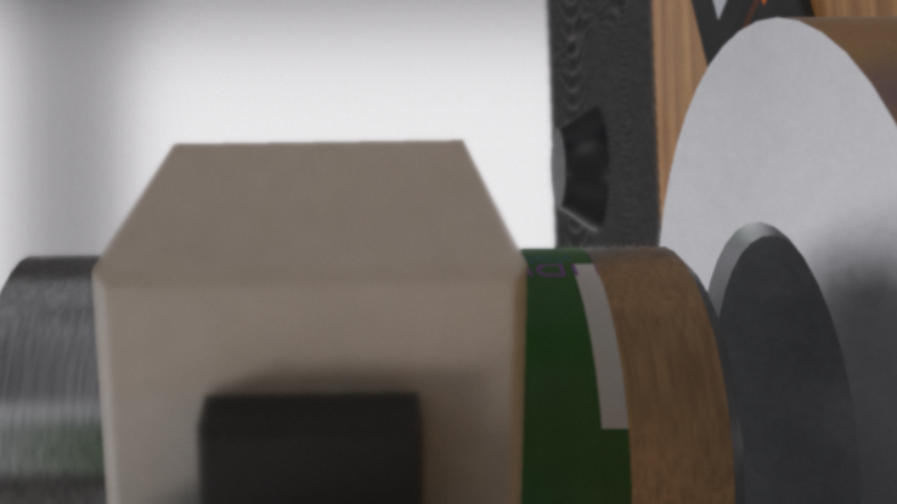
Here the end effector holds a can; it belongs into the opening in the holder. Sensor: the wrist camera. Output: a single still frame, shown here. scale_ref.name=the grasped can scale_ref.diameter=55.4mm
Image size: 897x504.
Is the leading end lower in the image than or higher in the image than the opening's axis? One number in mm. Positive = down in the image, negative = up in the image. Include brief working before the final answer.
Leading end at x=682, y=437, opening at x=764, y=432
Gap along the axis ≈ 12.3 mm
Pushed straight in, it lands at x=767, y=436
Its miss has a component of 3.9 px down in the image
Scale that way ≈ 7.12 px/mm
Offset = 3.9 / 7.12 = 0.5 mm
=> 0.5
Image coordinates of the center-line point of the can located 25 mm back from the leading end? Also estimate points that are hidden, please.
x=509, y=440
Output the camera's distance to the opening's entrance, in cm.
18.1 cm
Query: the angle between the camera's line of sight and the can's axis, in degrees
74
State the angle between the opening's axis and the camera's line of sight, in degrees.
70
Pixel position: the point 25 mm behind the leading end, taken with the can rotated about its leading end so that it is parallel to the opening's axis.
x=509, y=440
